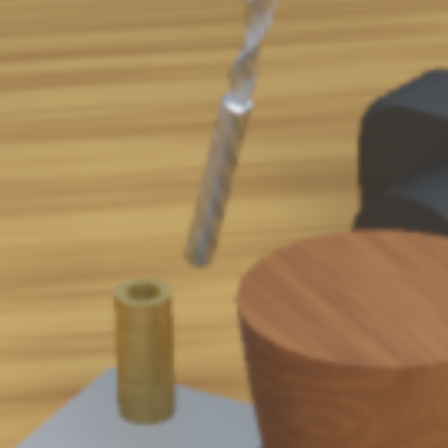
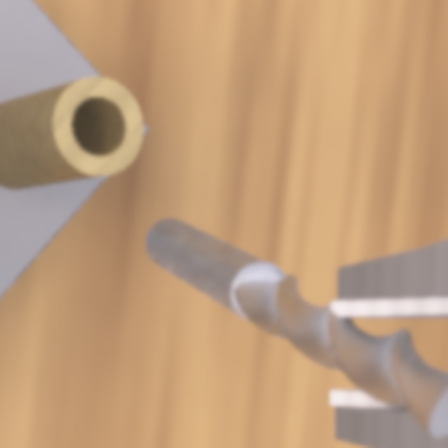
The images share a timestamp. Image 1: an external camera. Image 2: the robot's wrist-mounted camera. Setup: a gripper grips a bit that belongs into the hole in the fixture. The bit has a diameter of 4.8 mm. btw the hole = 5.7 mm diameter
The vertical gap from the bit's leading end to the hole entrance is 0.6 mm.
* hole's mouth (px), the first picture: [143, 291]
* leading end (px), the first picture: [197, 260]
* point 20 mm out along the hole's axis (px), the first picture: [139, 179]
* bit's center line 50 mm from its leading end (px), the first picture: [259, 10]
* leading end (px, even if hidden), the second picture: [169, 242]
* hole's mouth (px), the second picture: [98, 126]
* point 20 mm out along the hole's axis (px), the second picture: [197, 104]
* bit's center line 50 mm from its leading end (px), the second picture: [331, 332]
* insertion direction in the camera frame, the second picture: [-0.49, -0.05, 0.87]
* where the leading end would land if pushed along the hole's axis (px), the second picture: [166, 242]
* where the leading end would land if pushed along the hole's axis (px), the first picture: [197, 263]
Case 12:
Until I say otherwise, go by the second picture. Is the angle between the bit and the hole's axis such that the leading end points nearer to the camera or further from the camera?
further
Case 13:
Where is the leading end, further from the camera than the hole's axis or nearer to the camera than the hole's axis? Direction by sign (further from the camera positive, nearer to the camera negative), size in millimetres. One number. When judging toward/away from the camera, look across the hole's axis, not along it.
+5.2
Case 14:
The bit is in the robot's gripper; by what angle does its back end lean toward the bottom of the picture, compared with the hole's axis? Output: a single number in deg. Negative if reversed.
+7
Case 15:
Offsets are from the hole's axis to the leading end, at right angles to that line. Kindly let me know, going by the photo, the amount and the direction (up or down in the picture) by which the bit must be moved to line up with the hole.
Up, 11.8 mm
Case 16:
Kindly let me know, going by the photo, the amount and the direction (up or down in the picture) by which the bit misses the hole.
Down, 11.8 mm
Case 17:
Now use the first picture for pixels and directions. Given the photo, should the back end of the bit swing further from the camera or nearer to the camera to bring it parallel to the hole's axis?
further
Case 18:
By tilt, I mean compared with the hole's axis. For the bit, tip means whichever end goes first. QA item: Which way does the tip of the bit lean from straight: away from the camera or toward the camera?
The tip leans 11° away from the camera.
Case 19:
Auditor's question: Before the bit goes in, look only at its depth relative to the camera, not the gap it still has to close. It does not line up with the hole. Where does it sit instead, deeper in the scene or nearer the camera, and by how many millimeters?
Deeper in the scene, 9.3 mm
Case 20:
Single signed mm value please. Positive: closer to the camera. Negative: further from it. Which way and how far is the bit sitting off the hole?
-9.3
